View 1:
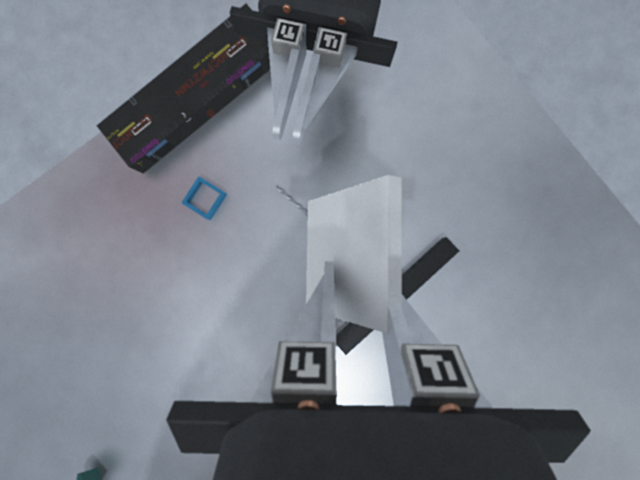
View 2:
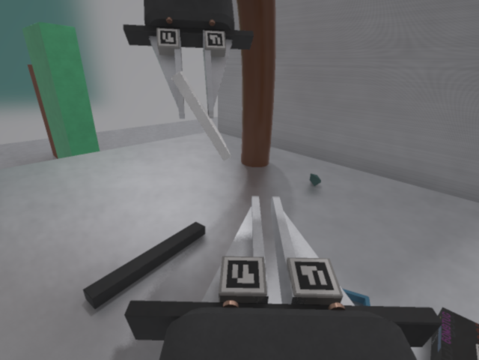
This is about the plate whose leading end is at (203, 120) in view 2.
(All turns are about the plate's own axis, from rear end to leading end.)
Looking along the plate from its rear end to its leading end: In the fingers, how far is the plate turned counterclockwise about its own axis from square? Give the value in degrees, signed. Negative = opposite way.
-30
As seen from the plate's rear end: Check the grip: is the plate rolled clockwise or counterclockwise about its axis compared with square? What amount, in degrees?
clockwise, 30°
